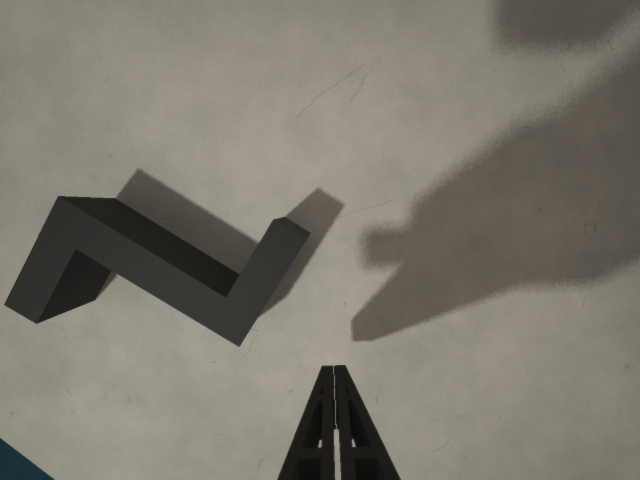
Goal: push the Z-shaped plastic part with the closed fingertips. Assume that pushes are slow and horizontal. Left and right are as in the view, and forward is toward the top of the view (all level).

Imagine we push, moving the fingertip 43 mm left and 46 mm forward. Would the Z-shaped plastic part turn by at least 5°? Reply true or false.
true
